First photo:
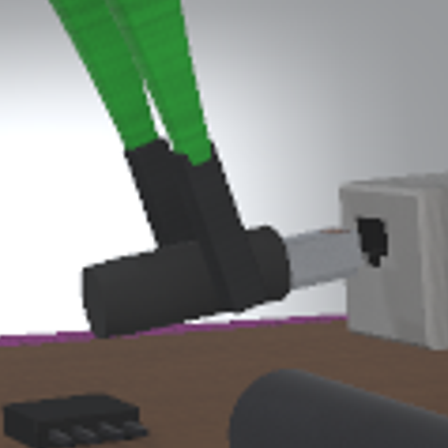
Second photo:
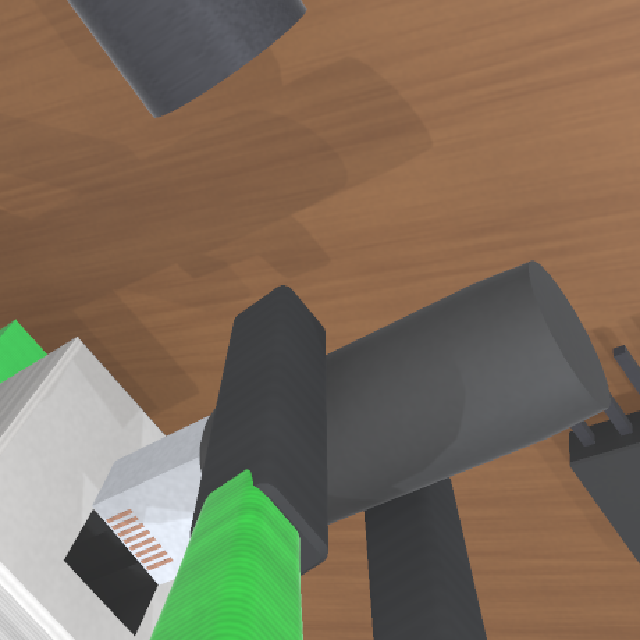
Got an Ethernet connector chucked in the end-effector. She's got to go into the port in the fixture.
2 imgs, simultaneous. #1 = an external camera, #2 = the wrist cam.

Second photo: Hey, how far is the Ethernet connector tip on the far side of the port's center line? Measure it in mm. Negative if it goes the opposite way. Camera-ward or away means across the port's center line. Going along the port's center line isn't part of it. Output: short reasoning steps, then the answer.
The second photo: tip at (134, 522), port at (113, 571)
The first photo: tip at (348, 245), port at (372, 236)
Let g be the gap along the axis, d the offset away from the second photo's camera, and s the offset downward in the second photo
s ≈ -3.8 mm
In the second photo it looks 3.4 mm out along the axis: 0.66 g + 0.75 d + 0.02 s = 3.4
In the first photo it looks 1.2 mm across the axis (down is positive): 0.75 d - 0.66 s = 1.2
Solving: g = 7.2 mm, d = -1.7 mm
Answer: -1.7

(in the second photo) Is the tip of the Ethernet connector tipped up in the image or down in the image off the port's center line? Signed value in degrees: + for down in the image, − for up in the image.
1

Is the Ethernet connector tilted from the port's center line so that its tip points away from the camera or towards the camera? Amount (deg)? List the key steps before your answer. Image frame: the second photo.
If it were straight, the Ethernet connector would be seen about 43° from end-on
It's seen about 50° from end-on
Its rear end leans 50 - 43 = 7° away from the camera, so its tip points towards the camera
Answer: Towards, 7°

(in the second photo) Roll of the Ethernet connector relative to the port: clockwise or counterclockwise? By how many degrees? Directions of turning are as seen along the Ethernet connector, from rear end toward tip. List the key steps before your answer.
Across its tip, its midline runs from (102, 483) to (166, 560)
Matched to the port, that would run from (102, 483) to (166, 560)
So it's rolled about 0°
Answer: 0°
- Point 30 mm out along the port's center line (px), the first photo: (230, 252)
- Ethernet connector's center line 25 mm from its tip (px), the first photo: (227, 272)
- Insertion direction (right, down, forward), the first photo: [0.91, -0.04, 0.41]
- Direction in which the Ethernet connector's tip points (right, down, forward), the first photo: [0.92, -0.15, 0.36]
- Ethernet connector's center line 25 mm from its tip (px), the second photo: (320, 440)
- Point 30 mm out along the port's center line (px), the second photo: (313, 493)
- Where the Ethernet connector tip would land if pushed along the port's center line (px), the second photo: (92, 540)
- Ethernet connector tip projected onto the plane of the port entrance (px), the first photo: (382, 241)

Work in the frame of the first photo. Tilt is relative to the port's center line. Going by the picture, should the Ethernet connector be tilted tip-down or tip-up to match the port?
tip-down

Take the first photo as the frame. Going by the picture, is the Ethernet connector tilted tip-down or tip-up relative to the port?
tip-up

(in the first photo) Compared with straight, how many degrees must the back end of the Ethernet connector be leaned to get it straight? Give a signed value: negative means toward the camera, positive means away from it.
-4°

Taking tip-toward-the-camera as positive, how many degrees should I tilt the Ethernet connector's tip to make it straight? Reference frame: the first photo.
-4 degrees
